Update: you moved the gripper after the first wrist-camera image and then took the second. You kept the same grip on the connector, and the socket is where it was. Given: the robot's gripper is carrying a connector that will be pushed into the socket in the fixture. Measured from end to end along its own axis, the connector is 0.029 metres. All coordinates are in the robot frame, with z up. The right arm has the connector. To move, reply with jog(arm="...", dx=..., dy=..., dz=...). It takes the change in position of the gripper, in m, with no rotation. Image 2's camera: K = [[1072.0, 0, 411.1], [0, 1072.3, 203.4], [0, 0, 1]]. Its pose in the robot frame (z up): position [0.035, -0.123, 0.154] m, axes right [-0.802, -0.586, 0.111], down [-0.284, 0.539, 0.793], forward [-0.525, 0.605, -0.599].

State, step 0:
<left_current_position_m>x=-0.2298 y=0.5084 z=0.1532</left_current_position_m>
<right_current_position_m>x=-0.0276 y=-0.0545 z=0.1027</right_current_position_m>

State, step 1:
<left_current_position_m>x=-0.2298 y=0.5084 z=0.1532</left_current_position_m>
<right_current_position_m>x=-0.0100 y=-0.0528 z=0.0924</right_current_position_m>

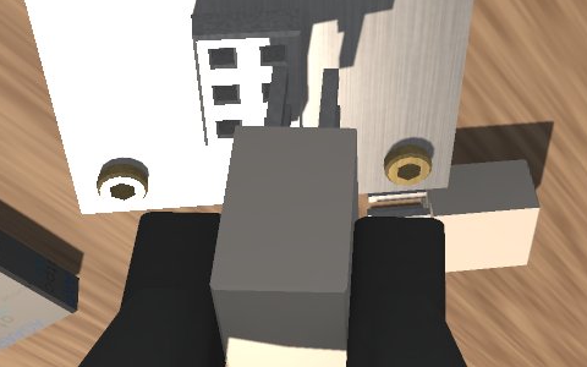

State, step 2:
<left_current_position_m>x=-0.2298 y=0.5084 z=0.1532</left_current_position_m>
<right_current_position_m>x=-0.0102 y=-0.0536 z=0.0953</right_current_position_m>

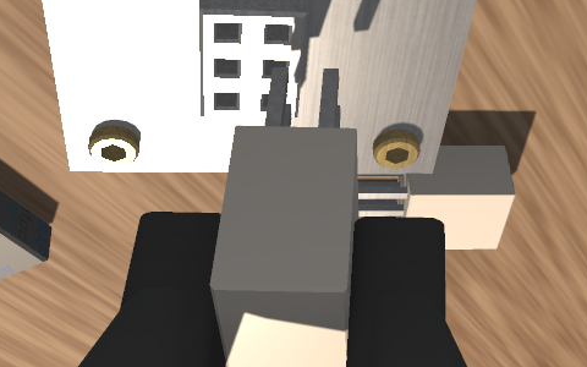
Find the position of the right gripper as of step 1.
x=-0.0100 y=-0.0528 z=0.0924

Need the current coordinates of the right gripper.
x=-0.0102 y=-0.0536 z=0.0953
